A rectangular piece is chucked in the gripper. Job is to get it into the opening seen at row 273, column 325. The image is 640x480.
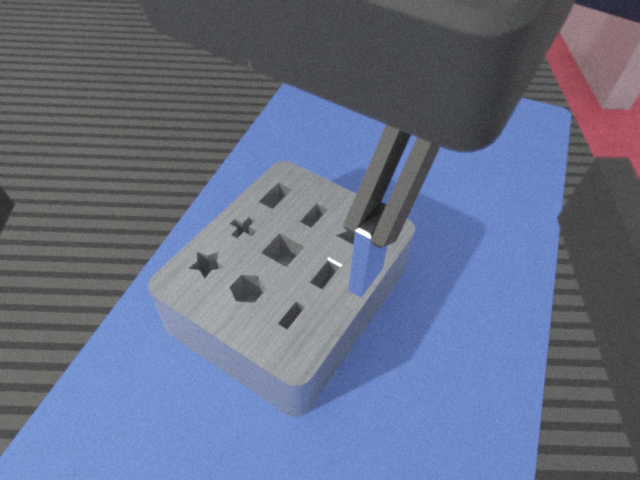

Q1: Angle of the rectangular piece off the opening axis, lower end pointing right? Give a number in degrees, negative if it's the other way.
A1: +1
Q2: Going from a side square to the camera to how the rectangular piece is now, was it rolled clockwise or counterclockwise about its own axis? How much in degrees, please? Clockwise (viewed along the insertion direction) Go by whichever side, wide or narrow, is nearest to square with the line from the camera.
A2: Clockwise, 23 deg
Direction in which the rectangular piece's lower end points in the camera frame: [-0.02, 0.63, 0.77]
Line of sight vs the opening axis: 35 deg
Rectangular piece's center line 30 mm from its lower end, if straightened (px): x=377, y=218
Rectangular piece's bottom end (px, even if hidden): x=365, y=280
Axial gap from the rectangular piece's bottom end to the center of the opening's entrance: 5.47 cm
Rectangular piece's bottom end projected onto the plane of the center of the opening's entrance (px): x=351, y=357
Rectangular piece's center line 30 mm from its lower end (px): x=375, y=218
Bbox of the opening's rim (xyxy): [309, 259, 340, 288]
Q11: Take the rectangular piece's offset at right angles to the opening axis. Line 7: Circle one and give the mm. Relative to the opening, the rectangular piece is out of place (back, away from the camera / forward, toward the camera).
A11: Forward, toward the camera, 39.4 mm
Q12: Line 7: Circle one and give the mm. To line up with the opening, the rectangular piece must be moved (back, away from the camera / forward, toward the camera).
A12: Back, away from the camera, 39.4 mm
